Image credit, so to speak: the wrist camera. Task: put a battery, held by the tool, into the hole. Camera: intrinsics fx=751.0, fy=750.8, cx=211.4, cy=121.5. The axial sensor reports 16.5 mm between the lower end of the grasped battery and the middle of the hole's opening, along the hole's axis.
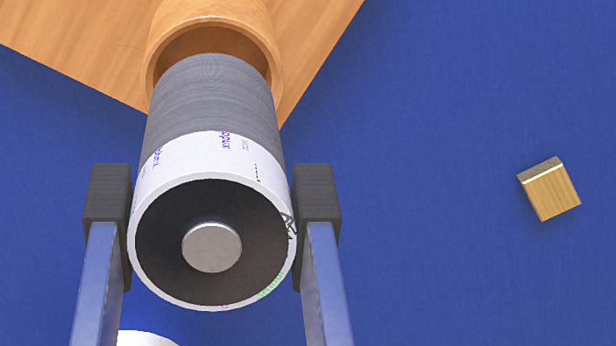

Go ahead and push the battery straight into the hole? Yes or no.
Yes. It's lined up and straight, so slide it straight in.

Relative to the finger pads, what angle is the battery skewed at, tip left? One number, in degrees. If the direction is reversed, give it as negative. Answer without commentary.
0
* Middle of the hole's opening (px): (212, 85)
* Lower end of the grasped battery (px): (212, 110)
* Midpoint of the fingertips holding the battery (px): (211, 201)
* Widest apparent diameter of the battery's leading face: 124 px
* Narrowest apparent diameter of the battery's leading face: 111 px
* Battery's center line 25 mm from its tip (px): (211, 155)
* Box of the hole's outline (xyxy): [152, 28, 271, 138]
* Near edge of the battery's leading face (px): (211, 52)
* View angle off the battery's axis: 25°
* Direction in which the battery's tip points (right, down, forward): [0.00, -0.44, 0.90]
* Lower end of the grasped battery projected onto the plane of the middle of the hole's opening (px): (212, 85)
